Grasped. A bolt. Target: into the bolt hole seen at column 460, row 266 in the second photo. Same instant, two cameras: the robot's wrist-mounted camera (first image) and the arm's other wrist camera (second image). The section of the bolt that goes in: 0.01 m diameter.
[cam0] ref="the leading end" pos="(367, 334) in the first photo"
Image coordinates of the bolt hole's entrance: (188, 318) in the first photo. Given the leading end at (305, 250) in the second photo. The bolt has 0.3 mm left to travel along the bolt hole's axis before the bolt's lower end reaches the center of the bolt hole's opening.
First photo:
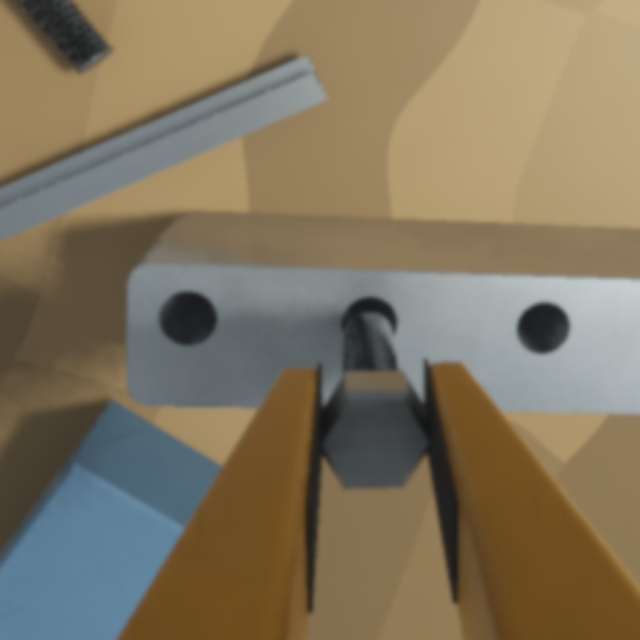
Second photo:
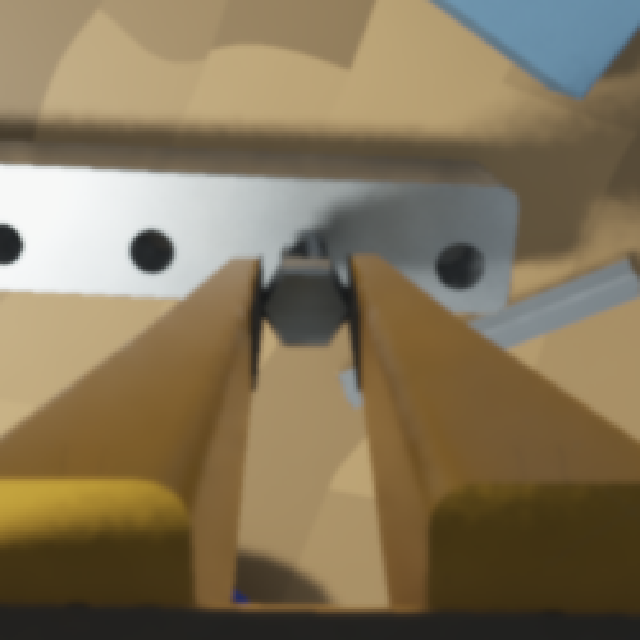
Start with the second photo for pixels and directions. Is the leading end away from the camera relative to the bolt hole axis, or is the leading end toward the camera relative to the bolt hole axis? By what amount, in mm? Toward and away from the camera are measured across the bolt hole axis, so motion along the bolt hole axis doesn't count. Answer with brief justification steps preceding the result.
The second photo: leading end at (305, 250), bolt hole at (460, 266)
The first photo: leading end at (367, 334), bolt hole at (188, 318)
Let g be the gap along the axis, d the offset away from the second photo's camera, and s the offset to the right in the second photo
s ≈ -31.7 mm
In the second photo it looks -20.9 mm out along the axis: 0.31 g + 0.93 d + 0.22 s = -20.9
In the first photo it looks -11.3 mm out along the axis: 0.42 g - 0.63 d + 0.66 s = -11.3
Solving: g = 0.3 mm, d = -15.1 mm
=> Toward, 15.1 mm

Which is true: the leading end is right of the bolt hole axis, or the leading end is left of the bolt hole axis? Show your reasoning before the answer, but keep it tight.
Leading end at (305, 250), bolt hole at (460, 266)
Gap along the axis ≈ 0.3 mm
Pushed straight in, it lands at (305, 249)
Its miss has a component of 141.2 px left
Scale that way ≈ 4.46 px/mm
Offset = 141.2 / 4.46 = 31.7 mm
=> Left

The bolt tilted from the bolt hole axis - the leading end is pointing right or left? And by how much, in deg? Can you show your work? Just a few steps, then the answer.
Leading end at (305, 250)
30 mm back along its center line: (305, 290)
If it were straight, that would be at (306, 287)
The difference has a component of 2.0 px left
At about 5.06 px/mm, that's 2.0 / 5.06 = 0.4 mm
Its rear end leans asin(0.4 / 30) = 1° that way, so its leading end points right
=> Right, 1°
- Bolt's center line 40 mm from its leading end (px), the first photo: (375, 439)
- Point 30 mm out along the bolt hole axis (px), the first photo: (149, 393)
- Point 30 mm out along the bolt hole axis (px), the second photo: (485, 307)
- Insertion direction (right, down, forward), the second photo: [0.08, -0.26, 0.96]
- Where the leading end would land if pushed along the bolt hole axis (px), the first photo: (367, 334)
